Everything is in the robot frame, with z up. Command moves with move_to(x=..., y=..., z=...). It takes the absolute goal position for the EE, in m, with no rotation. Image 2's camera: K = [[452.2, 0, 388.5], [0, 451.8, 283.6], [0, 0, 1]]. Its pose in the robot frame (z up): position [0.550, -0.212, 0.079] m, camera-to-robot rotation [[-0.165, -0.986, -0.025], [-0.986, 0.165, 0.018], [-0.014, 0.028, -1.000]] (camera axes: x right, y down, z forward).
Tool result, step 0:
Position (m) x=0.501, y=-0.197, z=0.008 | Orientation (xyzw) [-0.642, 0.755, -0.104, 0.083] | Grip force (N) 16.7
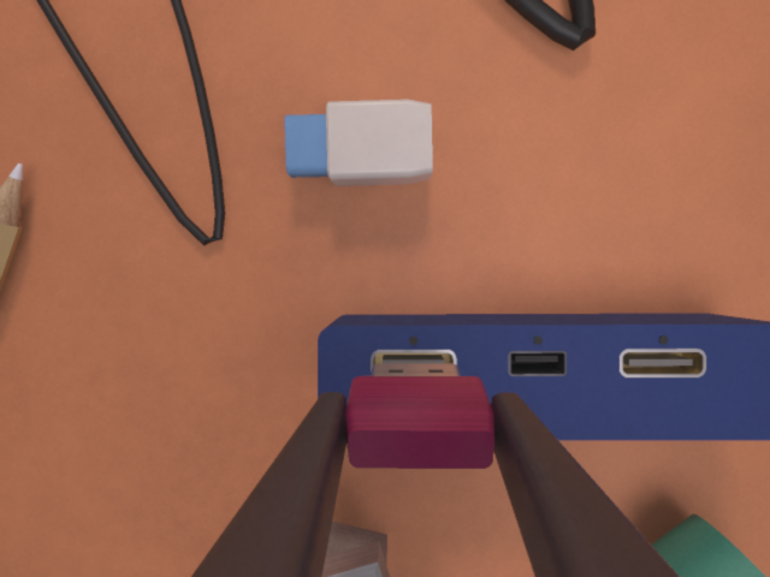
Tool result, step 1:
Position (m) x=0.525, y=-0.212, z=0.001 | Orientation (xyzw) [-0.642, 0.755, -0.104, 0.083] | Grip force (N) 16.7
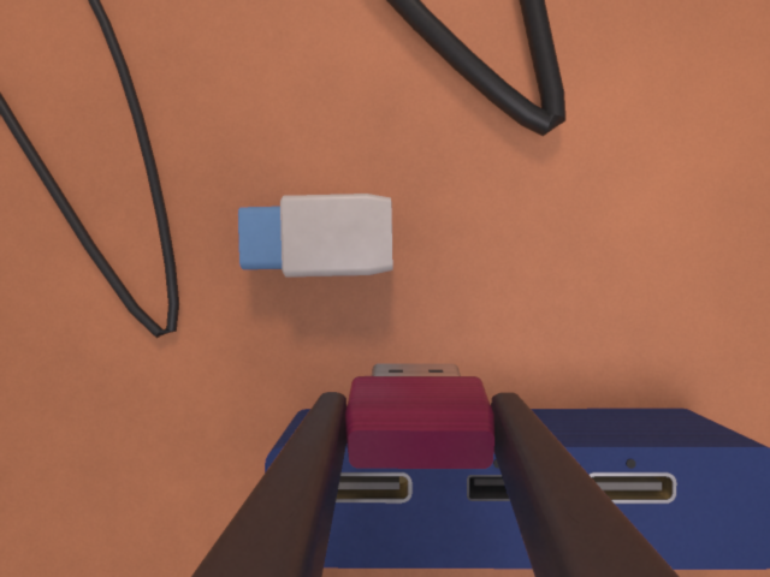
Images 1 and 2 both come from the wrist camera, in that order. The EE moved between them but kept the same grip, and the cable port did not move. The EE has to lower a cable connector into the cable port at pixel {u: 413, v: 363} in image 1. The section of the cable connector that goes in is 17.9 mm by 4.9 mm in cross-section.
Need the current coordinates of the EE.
x=0.525, y=-0.212, z=0.001
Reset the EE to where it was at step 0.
move_to(x=0.501, y=-0.197, z=0.008)
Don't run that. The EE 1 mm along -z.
move_to(x=0.525, y=-0.212, z=0.000)
